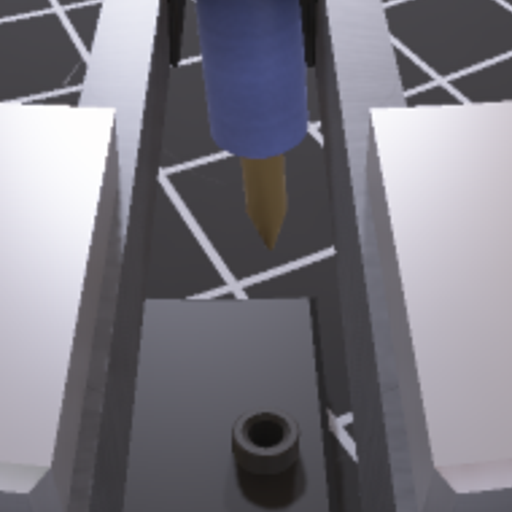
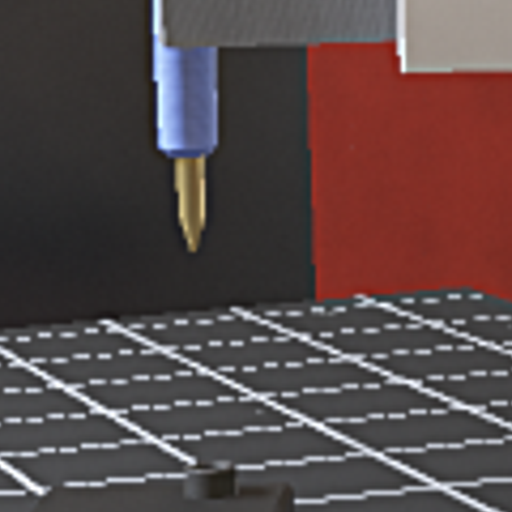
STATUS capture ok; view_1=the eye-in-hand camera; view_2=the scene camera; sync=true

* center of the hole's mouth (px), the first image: [266, 431]
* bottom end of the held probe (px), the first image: [270, 248]
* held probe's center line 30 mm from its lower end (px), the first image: [255, 77]
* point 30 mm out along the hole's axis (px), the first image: [269, 321]
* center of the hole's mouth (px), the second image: [210, 465]
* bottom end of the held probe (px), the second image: [193, 252]
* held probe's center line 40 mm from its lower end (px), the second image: [185, 57]
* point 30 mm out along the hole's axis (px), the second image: [204, 321]
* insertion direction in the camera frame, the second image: [0.05, 0.99, 0.15]
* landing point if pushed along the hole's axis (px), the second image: [202, 465]
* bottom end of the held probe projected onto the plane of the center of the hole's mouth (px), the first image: [265, 423]

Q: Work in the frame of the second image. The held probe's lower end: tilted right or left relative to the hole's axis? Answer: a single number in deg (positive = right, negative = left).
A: 0

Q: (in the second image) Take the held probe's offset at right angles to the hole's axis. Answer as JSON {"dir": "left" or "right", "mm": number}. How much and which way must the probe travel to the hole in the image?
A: {"dir": "right", "mm": 1.6}

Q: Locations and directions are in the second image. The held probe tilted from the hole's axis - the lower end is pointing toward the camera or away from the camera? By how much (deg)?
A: away, 4°

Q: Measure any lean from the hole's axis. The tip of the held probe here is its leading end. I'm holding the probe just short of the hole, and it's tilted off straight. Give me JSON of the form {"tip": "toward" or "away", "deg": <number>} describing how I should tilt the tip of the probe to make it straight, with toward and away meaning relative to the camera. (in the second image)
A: {"tip": "toward", "deg": 4}
